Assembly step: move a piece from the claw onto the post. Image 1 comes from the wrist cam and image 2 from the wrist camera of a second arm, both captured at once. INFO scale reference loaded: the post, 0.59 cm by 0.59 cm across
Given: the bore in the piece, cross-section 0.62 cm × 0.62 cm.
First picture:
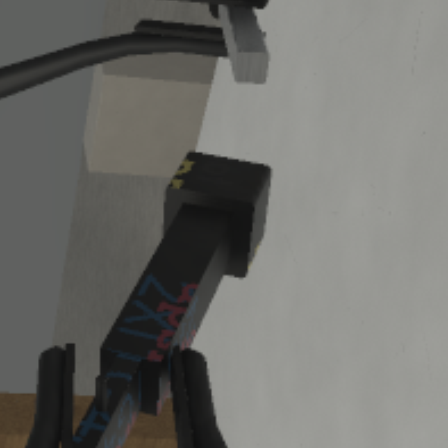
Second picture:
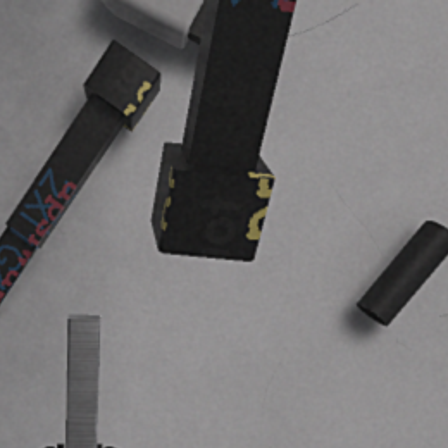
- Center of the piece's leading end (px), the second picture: (200, 240)
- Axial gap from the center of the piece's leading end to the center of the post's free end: 1.37 cm
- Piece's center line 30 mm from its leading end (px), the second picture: (241, 45)
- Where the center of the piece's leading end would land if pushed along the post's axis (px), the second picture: (195, 321)
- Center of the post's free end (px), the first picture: (252, 68)
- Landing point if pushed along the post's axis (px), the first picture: (220, 163)
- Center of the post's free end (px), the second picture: (84, 316)
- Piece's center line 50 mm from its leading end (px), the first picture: (140, 361)
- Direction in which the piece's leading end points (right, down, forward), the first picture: [0.33, -0.61, 0.72]
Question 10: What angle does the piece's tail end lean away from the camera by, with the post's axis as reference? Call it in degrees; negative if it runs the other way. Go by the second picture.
-19
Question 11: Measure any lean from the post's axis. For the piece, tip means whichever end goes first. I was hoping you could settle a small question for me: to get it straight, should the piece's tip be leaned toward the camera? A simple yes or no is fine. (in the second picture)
Yes
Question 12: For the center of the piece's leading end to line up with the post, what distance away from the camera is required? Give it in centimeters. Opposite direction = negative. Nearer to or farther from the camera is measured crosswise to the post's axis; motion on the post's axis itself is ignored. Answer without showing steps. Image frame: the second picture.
0.21
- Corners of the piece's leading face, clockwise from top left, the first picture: (187, 149), (273, 165), (263, 239), (182, 223)
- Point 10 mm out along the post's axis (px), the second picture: (85, 260)
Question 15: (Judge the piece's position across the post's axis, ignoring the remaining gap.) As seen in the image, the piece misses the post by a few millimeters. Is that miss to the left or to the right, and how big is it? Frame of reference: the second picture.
To the right, 19.6 mm
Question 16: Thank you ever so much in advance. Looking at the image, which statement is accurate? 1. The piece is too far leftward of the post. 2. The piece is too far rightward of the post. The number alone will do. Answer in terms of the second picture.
2
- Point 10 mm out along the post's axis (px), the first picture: (257, 88)
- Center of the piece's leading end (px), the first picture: (226, 195)
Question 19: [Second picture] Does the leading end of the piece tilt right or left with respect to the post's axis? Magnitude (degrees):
Left, 7°
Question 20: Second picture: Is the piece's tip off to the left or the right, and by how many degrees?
The left, 7°
